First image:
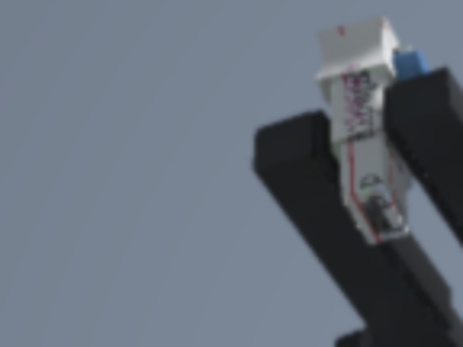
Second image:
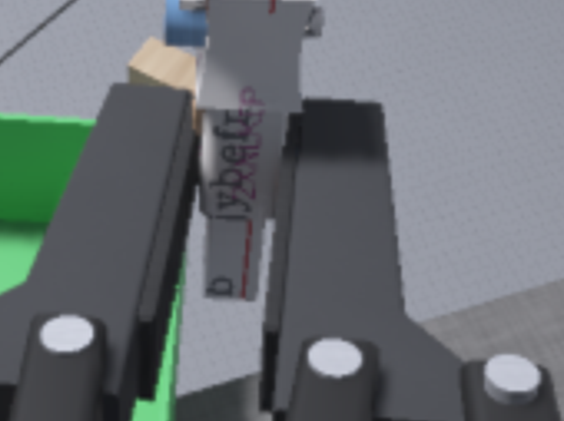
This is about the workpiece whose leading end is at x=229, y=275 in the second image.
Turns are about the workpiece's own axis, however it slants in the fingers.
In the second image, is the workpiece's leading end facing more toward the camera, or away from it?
away

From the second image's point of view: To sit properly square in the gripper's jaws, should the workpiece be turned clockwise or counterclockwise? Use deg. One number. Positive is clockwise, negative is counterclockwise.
6

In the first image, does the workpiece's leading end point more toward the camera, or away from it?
toward

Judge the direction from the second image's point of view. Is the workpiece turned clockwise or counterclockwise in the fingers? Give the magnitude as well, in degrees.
counterclockwise, 6°
